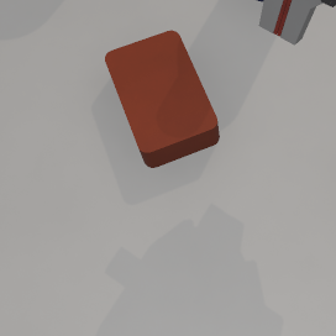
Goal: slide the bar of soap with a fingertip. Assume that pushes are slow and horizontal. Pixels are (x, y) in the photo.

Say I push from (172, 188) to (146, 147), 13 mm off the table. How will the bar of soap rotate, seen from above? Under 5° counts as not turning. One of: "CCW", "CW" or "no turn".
CW
